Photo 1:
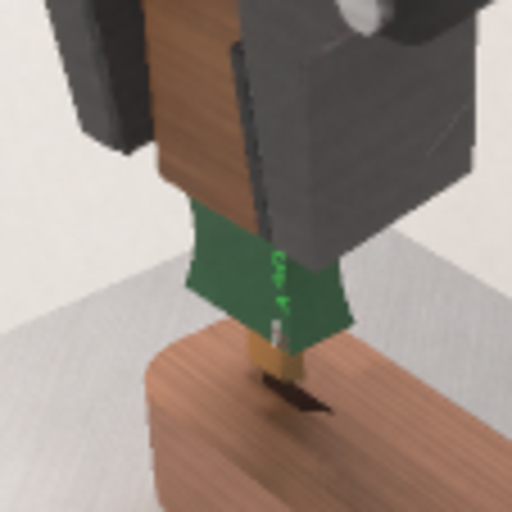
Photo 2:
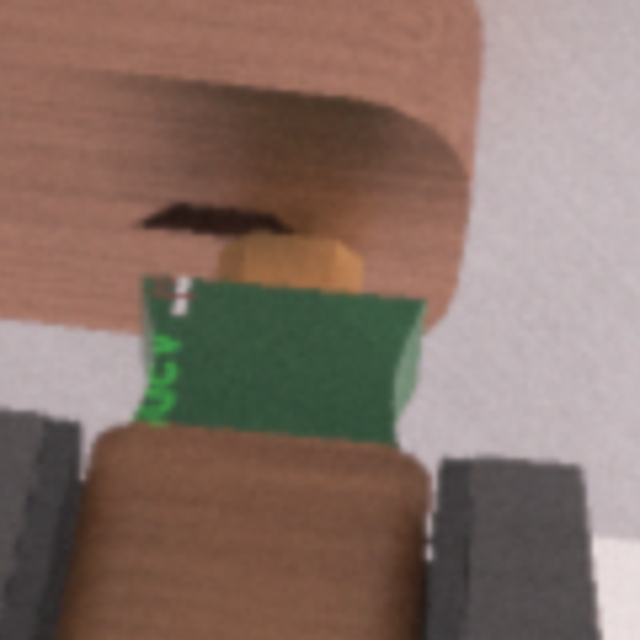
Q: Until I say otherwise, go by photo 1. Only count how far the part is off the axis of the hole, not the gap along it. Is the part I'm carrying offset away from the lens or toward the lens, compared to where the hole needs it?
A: It's offset away from the lens.
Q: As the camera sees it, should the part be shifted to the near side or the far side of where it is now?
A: the near side
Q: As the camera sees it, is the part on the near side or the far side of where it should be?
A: the far side
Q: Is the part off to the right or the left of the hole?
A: It's off to the left.
